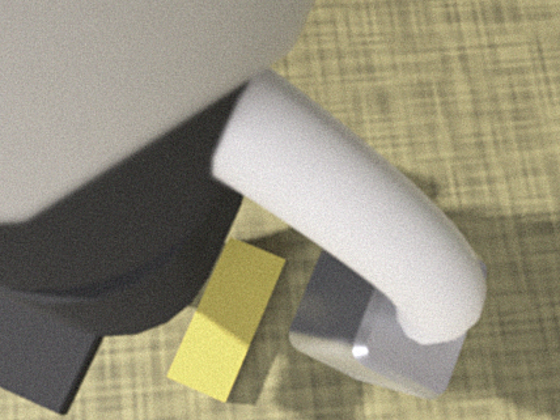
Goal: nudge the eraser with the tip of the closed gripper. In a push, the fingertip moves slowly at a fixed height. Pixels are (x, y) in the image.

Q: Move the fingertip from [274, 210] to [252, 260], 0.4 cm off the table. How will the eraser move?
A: It slides along with almost no turn.
